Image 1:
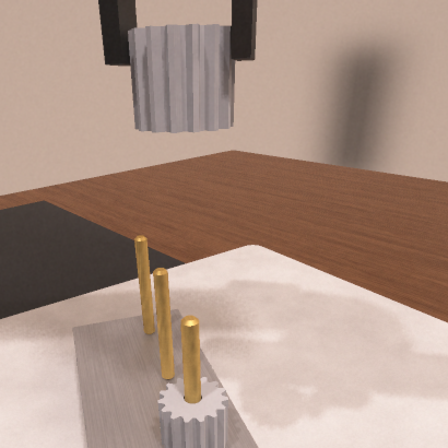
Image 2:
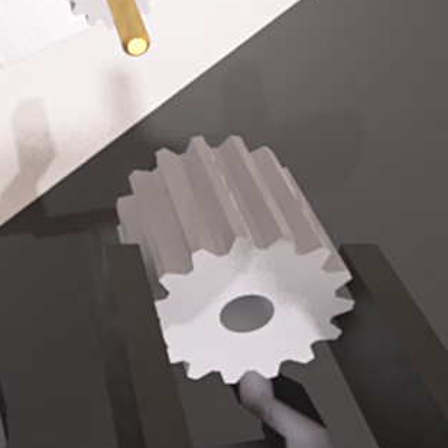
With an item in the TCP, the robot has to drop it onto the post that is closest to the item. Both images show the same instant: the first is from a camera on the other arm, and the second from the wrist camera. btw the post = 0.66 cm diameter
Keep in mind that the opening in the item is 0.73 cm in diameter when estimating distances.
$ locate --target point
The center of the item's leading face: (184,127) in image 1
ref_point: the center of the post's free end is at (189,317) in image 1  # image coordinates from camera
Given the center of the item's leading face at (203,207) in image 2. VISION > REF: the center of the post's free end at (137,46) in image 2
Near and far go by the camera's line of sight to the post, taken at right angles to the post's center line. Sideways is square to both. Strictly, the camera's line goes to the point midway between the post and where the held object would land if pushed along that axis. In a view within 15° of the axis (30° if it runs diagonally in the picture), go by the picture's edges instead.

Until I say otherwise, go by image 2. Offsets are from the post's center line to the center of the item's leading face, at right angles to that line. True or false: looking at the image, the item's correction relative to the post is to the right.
False
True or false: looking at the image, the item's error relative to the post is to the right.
True
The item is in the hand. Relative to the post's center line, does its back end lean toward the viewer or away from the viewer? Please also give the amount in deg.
Toward, 1°
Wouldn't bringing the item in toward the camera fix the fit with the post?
No
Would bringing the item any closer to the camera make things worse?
Yes
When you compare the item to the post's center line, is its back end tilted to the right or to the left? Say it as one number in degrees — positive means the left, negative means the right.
-1
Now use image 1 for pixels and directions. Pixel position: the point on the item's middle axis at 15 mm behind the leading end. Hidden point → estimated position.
(182,66)
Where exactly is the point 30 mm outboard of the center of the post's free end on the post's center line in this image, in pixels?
(186,236)
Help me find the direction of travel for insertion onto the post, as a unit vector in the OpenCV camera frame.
[0.04, 0.85, 0.52]
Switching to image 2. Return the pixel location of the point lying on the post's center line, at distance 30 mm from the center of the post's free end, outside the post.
(163,118)
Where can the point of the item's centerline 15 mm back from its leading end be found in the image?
(229,272)
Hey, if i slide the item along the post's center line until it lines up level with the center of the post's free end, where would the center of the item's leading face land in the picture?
(138,33)
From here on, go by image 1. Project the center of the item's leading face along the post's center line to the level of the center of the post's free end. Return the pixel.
(191,313)
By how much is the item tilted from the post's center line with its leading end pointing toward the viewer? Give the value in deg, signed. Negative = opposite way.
+1
